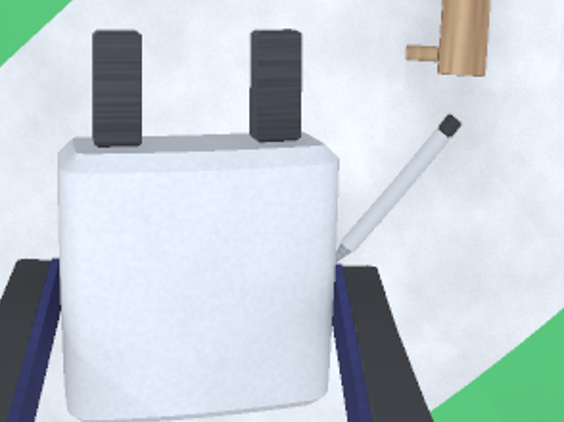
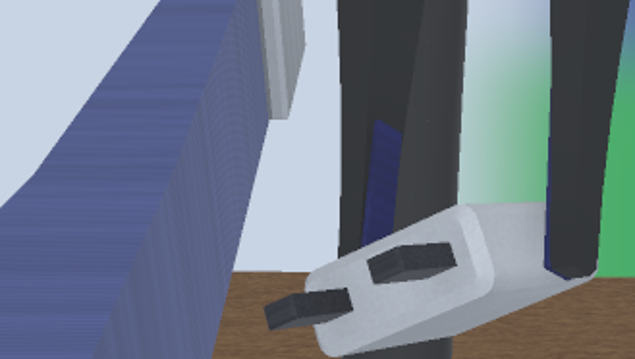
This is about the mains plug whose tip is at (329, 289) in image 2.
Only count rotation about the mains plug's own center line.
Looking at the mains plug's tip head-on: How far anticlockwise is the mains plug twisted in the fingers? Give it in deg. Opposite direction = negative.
13
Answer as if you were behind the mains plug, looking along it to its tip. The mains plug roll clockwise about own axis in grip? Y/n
yes
